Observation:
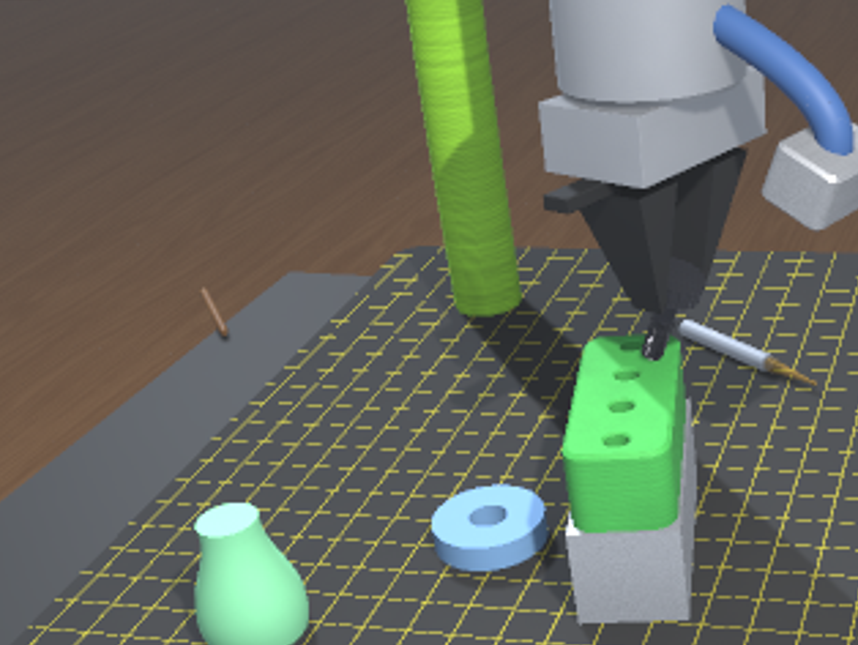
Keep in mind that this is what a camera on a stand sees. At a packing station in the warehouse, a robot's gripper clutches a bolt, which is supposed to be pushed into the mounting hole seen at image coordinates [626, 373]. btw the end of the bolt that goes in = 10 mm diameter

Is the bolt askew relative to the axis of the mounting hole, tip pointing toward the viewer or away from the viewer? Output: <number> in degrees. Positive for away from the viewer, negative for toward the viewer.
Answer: 14
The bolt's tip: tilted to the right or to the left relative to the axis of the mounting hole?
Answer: Left
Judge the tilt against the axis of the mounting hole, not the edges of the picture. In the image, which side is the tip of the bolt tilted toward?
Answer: Left
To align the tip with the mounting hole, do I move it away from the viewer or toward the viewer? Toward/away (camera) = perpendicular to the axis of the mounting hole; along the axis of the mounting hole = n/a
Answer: Toward
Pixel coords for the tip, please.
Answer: (652, 353)
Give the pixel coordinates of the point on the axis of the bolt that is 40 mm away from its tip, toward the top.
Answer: (676, 279)
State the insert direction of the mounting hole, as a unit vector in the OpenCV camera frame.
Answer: [0.09, 0.85, 0.51]
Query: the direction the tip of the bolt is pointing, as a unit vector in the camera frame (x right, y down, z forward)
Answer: [-0.25, 0.70, 0.67]
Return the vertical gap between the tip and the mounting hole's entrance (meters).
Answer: 0.0019 m
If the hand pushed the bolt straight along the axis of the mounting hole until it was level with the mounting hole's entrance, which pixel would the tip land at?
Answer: (652, 357)
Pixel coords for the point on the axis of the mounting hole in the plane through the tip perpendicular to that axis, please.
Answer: (626, 369)
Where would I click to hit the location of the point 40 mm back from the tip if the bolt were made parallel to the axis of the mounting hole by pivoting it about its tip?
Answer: (643, 266)
